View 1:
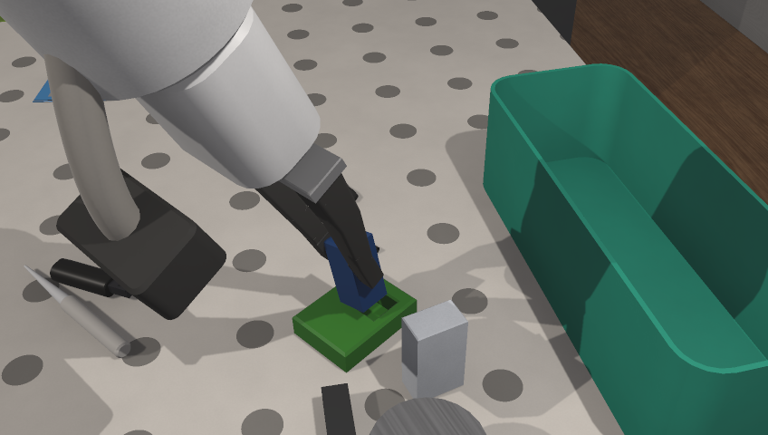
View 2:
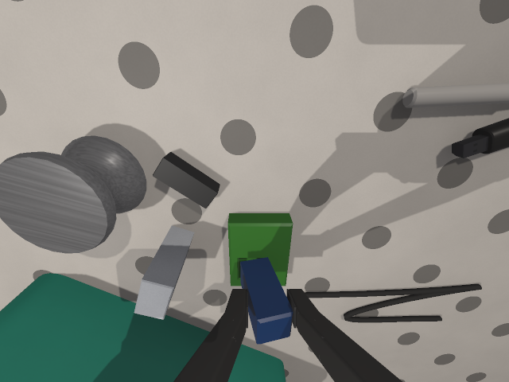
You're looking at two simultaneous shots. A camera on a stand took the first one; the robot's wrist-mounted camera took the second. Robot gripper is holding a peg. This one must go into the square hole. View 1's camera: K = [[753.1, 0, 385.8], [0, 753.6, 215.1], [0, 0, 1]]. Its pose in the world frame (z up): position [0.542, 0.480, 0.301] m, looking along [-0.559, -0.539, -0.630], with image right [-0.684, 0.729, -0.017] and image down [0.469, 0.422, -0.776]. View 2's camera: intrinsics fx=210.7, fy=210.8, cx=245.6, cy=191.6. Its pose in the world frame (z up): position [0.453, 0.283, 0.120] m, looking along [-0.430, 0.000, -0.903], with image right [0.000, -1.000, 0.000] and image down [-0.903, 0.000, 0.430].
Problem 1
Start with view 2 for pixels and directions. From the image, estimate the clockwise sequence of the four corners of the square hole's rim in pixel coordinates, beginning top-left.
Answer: (238, 258), (265, 258), (264, 278), (238, 278)

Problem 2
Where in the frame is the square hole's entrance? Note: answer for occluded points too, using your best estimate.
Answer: (252, 269)

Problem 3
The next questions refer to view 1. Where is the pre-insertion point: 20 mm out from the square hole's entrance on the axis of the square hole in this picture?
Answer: (372, 274)

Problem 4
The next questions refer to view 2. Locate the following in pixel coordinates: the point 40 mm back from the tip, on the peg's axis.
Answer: (275, 330)

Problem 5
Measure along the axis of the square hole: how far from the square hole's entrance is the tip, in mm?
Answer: 5.7 mm

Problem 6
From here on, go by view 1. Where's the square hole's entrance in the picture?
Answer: (373, 301)

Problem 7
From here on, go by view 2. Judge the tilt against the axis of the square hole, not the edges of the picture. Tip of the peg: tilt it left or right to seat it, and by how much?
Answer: Right by 13°

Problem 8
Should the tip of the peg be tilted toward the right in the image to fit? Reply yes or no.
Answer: yes

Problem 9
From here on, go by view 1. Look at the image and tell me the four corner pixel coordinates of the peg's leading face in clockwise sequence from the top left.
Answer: (343, 303), (364, 287), (384, 296), (363, 312)

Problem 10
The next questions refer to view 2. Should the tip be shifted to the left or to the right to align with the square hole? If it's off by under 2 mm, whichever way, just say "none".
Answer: none

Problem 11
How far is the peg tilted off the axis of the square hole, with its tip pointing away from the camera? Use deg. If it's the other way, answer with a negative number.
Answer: +1

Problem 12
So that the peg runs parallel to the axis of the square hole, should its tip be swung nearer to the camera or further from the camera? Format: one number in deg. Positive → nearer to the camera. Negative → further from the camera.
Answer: +1

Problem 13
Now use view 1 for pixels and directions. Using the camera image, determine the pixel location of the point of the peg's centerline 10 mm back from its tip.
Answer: (360, 284)

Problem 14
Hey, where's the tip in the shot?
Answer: (364, 299)

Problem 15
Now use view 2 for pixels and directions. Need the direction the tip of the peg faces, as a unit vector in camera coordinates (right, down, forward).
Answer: [-0.23, -0.40, 0.89]

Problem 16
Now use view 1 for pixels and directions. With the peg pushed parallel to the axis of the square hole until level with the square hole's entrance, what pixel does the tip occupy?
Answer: (364, 307)

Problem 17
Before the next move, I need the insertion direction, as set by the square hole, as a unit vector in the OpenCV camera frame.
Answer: [0.02, 0.78, 0.63]

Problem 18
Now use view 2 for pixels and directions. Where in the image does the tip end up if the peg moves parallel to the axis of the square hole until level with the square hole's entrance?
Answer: (253, 262)

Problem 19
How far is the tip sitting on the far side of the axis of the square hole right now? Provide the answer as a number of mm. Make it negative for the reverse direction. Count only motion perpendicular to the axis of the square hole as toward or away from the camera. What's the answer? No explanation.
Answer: -5.9

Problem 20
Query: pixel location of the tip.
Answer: (253, 268)
